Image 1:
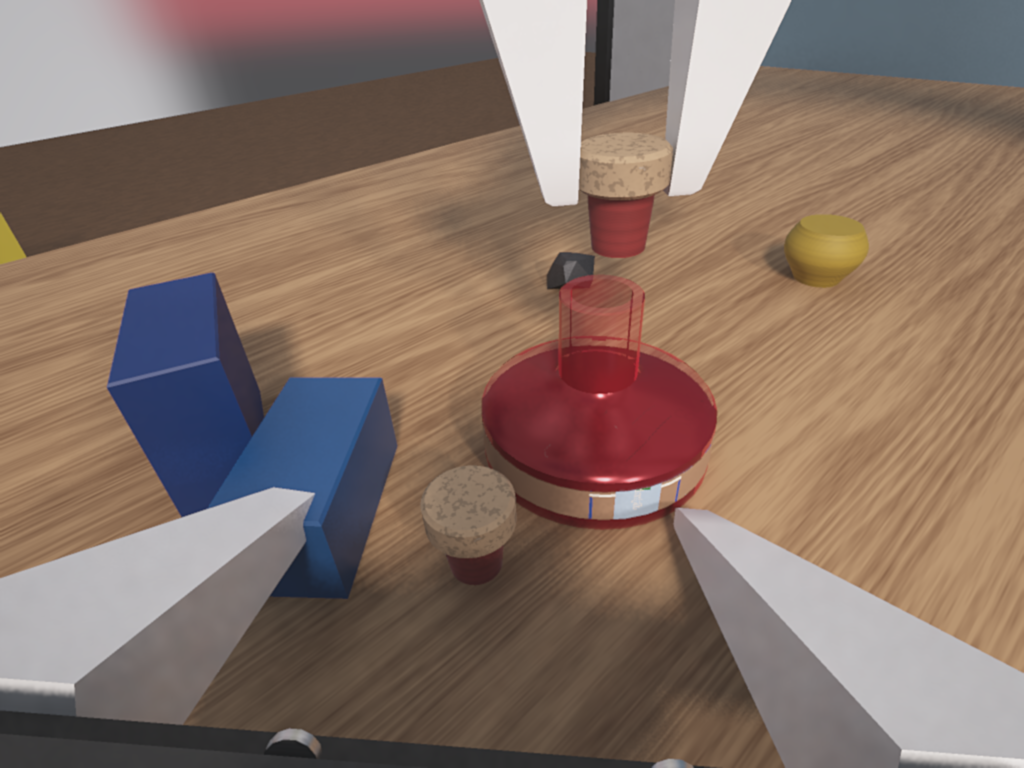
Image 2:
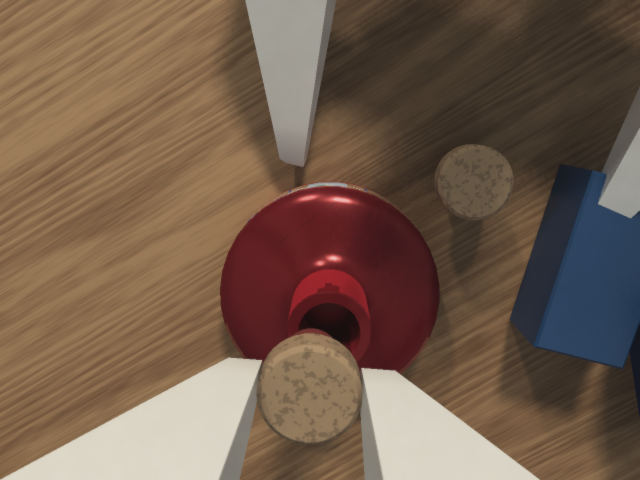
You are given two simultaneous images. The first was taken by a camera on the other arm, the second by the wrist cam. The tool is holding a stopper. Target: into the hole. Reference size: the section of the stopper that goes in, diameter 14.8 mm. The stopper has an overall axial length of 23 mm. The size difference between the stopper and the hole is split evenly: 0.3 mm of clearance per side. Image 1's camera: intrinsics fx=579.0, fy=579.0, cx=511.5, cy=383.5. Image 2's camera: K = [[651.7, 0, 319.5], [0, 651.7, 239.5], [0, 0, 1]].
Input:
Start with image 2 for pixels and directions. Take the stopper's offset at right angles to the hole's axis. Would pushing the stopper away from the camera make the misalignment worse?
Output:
Yes
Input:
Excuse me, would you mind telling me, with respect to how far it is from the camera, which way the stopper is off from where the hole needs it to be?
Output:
Too far from the camera
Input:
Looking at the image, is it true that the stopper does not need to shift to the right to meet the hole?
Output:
No
